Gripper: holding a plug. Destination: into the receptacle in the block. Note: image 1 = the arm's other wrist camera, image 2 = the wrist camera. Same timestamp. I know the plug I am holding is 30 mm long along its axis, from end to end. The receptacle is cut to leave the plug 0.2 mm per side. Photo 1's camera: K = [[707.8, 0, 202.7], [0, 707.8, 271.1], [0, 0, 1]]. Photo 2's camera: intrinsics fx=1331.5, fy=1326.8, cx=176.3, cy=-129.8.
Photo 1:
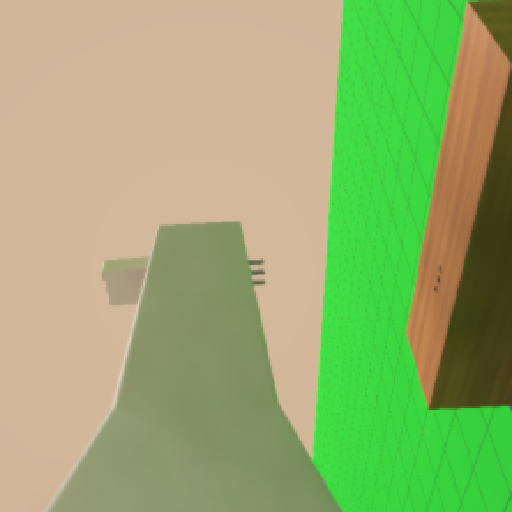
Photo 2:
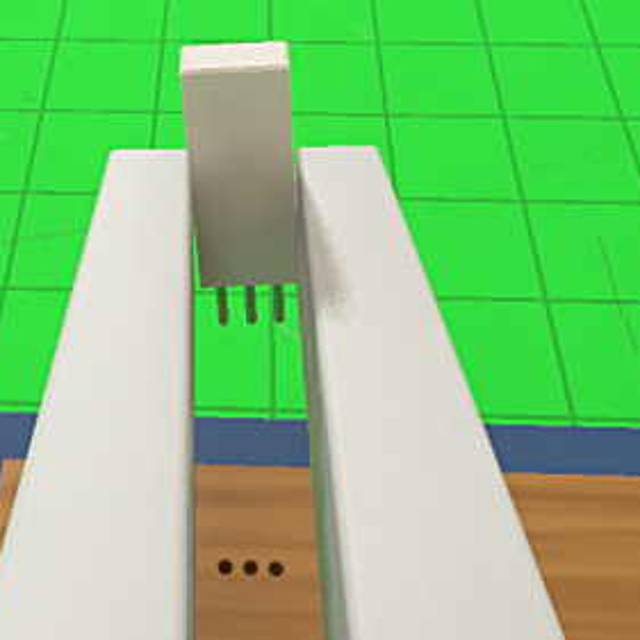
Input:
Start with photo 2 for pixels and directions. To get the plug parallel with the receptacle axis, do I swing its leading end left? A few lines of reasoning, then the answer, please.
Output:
Leading end at [251, 320]
30 mm back along its center line: [234, 58]
If it were straight, that would be at [251, 62]
The difference has a component of 16.7 px left
At about 12.58 px/mm, that's 16.7 / 12.58 = 1.3 mm
Its tail end leans asin(1.3 / 30) = 2° that way, so its leading end points right
Answer: Yes
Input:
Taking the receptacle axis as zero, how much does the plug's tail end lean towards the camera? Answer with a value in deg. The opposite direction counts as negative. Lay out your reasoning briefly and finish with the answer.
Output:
If it were straight, the plug would be seen about 40° from end-on
It's seen about 41° from end-on
Its tail end leans 41 - 40 = 1° farther from the camera, so its leading end points closer to the camera
Answer: -1
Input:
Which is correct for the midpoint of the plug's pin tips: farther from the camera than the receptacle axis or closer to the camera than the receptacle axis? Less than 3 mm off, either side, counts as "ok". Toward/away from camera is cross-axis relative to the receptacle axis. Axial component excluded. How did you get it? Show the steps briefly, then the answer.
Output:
Photo 2: leading end at [251, 320], receptacle at [250, 567]
Photo 1: leading end at [264, 271], receptacle at [437, 279]
Let g be the gap along the axis, d the offset away from photo 2's camera, and s the offset to the right in photo 2
s ≈ 0.2 mm
In photo 2 it looks 20.0 mm out along the axis: 0.52 g + 0.85 d = 20.0
In photo 1 it looks 30.9 mm out along the axis: 0.96 g + 0.2 d - 0.19 s = 30.9
Solving: g = 31.3 mm, d = 4.4 mm
Answer: Farther
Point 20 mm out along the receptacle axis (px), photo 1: [327, 285]
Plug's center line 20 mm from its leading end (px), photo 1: [159, 279]
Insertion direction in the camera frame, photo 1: [1.00, -0.05, -0.05]
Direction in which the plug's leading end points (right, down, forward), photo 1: [0.99, -0.07, -0.09]
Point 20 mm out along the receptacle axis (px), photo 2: [250, 441]
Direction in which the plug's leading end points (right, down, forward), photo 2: [0.07, 0.87, 0.49]
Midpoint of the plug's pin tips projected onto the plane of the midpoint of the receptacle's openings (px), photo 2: [252, 527]
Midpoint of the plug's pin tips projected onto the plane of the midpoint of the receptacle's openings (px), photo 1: [432, 263]
